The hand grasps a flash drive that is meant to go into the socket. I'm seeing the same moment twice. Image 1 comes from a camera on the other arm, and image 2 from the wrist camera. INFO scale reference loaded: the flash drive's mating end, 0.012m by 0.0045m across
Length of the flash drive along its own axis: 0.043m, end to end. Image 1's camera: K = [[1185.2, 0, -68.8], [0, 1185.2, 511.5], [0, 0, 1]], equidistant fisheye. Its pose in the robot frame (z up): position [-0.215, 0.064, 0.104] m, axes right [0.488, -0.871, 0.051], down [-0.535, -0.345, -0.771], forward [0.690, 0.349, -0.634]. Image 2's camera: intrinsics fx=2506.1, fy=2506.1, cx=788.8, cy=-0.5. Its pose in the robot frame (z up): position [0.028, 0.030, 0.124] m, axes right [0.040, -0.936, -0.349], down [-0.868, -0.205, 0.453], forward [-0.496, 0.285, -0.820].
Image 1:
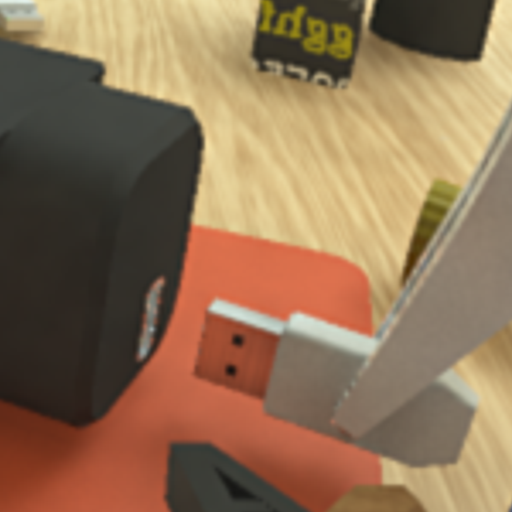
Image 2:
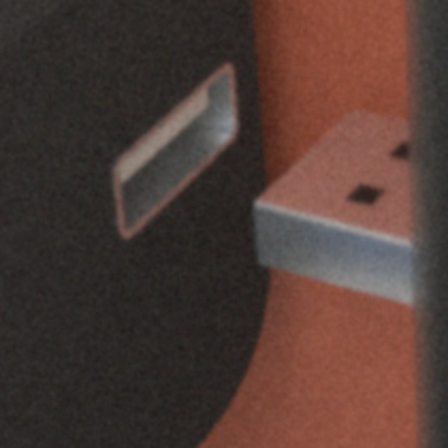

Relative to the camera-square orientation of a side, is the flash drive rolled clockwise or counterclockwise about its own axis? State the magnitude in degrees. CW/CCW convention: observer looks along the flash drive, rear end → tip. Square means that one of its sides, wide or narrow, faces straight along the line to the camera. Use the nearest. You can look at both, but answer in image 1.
Counterclockwise, 28 degrees
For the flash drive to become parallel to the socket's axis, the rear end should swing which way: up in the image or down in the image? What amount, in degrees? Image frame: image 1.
0 degrees
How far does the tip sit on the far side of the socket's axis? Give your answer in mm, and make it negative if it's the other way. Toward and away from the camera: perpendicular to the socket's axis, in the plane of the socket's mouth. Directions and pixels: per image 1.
-0.1
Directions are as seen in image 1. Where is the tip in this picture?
(204, 337)
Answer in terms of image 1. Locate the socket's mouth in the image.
(149, 320)
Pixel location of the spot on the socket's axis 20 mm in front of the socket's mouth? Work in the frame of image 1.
(271, 361)
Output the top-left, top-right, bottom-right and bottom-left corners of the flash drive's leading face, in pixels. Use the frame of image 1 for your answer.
(215, 297), (201, 365), (192, 377), (206, 308)
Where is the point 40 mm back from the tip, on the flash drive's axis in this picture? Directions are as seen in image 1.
(451, 424)
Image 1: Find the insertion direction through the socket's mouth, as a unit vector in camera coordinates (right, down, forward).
[-0.87, -0.34, 0.35]
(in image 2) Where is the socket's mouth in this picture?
(177, 149)
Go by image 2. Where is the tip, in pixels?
(304, 183)
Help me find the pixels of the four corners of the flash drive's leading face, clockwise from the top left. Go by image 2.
(251, 201), (352, 105), (354, 167), (255, 265)
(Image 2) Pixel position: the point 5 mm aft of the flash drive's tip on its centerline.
(378, 202)
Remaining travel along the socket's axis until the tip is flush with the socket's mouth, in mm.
9.0 mm
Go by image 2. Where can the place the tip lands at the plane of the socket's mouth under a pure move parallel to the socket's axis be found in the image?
(176, 150)
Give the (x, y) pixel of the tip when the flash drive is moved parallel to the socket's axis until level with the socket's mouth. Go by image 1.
(149, 319)
